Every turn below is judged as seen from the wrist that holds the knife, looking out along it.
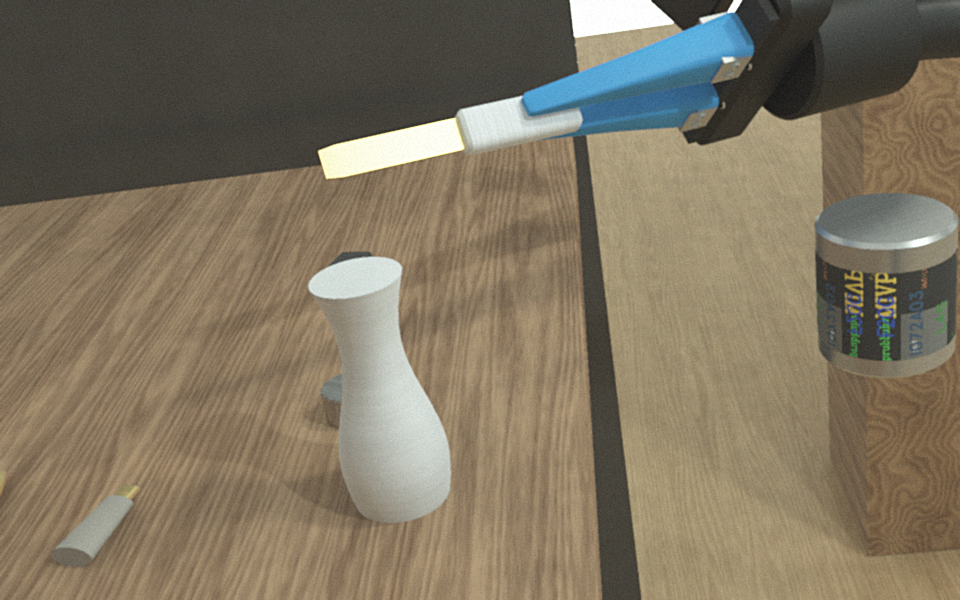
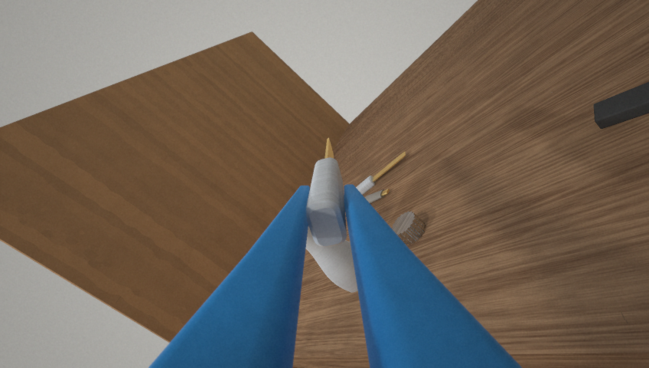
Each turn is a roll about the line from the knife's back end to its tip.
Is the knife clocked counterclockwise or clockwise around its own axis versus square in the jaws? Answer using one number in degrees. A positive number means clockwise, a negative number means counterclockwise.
-14

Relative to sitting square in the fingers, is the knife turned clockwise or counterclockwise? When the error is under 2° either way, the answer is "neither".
counterclockwise
